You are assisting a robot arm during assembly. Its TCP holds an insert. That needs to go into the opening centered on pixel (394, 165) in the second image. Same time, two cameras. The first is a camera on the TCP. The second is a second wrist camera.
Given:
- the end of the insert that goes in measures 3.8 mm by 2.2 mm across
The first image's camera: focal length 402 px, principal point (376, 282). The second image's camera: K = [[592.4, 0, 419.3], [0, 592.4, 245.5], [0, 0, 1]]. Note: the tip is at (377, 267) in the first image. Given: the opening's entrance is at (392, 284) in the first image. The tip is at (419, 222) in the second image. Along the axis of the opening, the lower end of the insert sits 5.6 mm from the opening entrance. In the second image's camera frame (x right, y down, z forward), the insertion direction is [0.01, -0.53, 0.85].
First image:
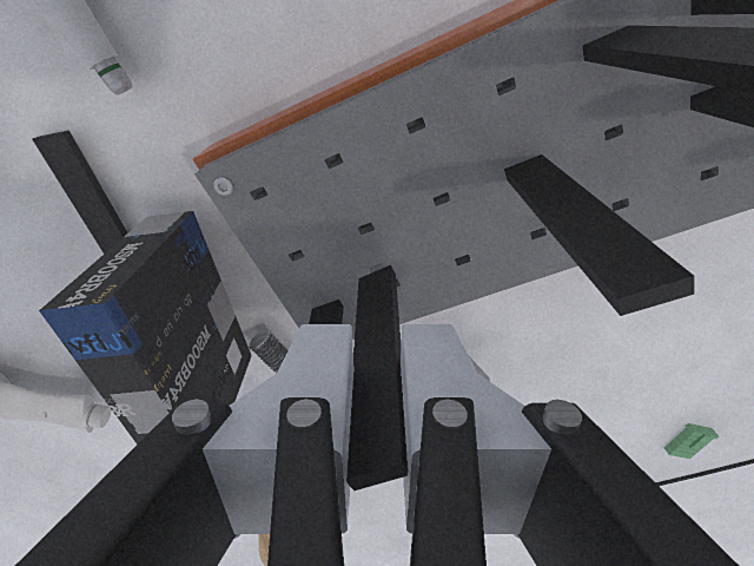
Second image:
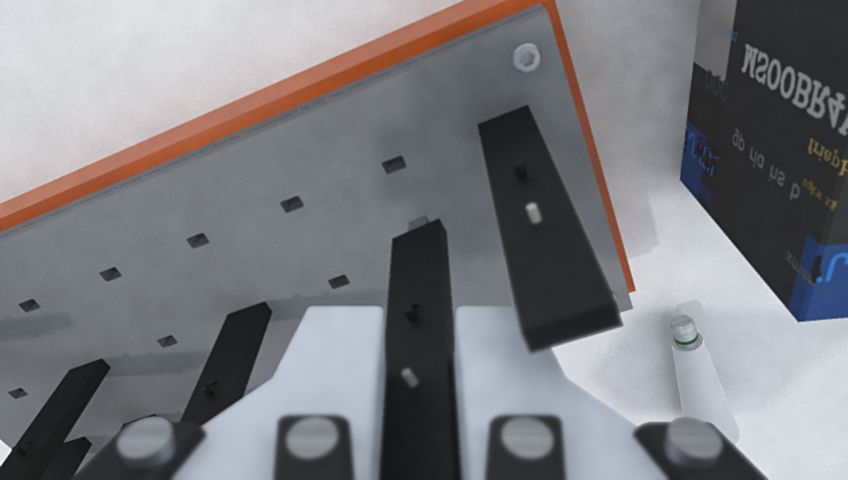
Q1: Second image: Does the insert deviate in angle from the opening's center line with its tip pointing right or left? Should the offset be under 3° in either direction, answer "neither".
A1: neither
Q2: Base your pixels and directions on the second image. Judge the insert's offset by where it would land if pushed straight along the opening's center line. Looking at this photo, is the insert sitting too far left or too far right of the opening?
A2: It's sitting too far right.
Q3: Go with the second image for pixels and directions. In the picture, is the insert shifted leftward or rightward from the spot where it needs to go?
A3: It's shifted rightward.
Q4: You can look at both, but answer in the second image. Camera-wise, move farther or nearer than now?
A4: Nearer
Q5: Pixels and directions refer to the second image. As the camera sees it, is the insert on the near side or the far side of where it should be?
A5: the far side
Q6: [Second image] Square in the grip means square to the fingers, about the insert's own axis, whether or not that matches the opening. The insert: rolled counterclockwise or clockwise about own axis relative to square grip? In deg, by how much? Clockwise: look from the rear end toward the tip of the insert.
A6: counterclockwise, 27°
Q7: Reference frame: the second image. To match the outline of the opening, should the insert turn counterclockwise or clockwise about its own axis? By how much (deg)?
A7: clockwise, 4°
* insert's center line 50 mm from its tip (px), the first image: (377, 411)
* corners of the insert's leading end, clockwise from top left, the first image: (369, 267), (381, 262), (384, 268), (372, 273)
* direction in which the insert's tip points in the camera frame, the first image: [0.00, -0.54, 0.84]
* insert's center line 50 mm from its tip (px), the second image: (419, 433)
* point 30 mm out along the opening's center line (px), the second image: (385, 249)
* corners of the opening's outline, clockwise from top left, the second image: (381, 163), (401, 154), (407, 167), (386, 174)
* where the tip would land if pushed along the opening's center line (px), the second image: (419, 208)
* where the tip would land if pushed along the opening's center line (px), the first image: (377, 258)
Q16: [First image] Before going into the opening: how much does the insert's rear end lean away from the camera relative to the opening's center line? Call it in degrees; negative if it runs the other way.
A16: 0
